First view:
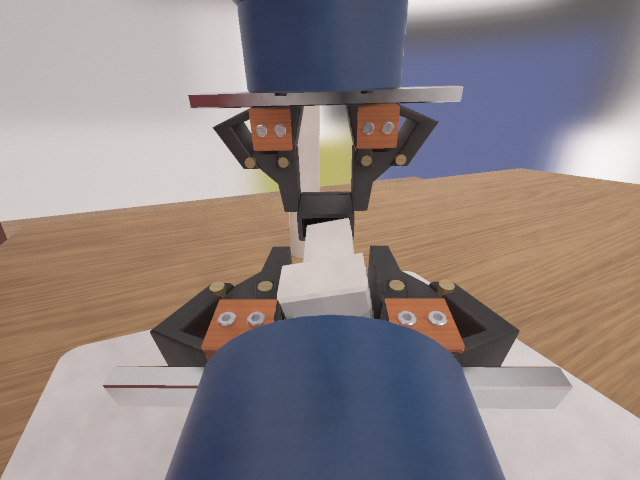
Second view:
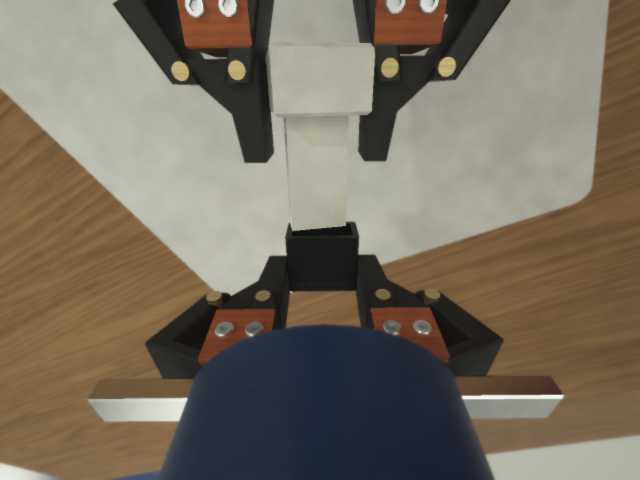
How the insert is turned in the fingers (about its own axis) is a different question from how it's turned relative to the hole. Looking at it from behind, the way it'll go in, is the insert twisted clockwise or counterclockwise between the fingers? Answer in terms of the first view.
counterclockwise
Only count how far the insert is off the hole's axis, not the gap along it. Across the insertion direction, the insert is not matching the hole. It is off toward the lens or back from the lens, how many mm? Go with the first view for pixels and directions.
Toward the lens, 1 mm.
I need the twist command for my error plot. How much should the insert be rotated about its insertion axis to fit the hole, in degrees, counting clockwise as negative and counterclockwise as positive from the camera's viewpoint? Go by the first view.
-11°
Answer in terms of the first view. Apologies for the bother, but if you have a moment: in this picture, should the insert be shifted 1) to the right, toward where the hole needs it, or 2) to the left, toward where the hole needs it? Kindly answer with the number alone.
2
